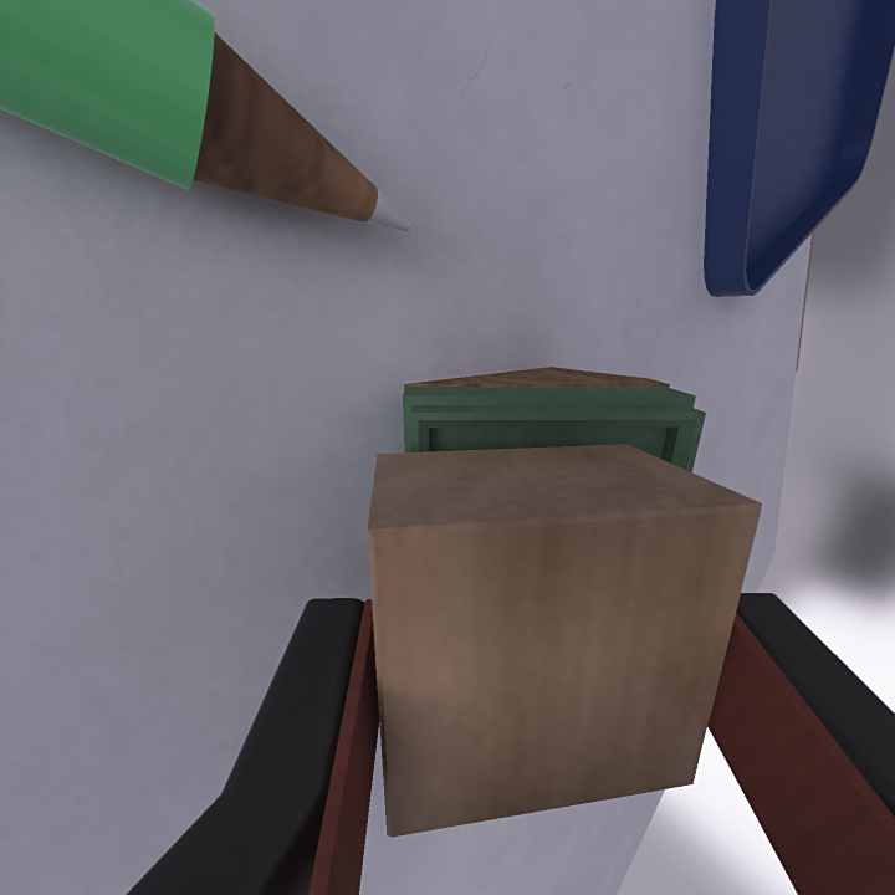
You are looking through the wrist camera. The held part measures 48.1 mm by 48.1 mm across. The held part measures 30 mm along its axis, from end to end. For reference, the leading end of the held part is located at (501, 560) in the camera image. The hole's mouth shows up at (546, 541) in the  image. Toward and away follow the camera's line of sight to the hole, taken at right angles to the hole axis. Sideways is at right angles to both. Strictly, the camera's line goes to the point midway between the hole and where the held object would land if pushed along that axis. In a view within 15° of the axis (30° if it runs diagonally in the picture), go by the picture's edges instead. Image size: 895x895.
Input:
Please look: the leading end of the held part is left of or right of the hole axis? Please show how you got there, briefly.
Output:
Leading end at (501, 560), hole at (546, 541)
Gap along the axis ≈ 5.3 mm
Pushed straight in, it lands at (498, 545)
Its miss has a component of 46.6 px left
Scale that way ≈ 4.59 px/mm
Offset = 46.6 / 4.59 = 10.2 mm
So: Left
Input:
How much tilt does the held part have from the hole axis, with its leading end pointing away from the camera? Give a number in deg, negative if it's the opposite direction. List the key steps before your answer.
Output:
If it were straight, the held part would be seen about 37° from end-on
It's seen about 36° from end-on
Its rear end leans 37 - 36 = 1° toward the camera, so its leading end points away from the camera
So: +1
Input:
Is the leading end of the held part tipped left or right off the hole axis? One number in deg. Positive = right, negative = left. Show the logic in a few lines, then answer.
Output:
Leading end at (501, 560)
20 mm back along its center line: (537, 631)
If it were straight, that would be at (522, 637)
The difference has a component of 16.4 px right
At about 6.42 px/mm, that's 16.4 / 6.42 = 2.6 mm
Its rear end leans asin(2.6 / 20) = 7° that way, so its leading end points left
So: -7
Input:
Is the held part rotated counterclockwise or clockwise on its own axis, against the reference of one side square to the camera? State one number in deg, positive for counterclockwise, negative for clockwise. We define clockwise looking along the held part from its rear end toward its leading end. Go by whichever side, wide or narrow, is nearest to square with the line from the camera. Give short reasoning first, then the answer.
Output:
Across its leading end, its midline runs from (386, 569) to (607, 551)
Square to the camera, that would run from (400, 611) to (603, 509)
So it's rolled about 25° clockwise
So: -25
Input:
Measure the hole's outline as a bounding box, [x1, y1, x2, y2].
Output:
[428, 429, 685, 634]
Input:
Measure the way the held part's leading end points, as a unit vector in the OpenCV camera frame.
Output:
[-0.14, -0.27, 0.95]
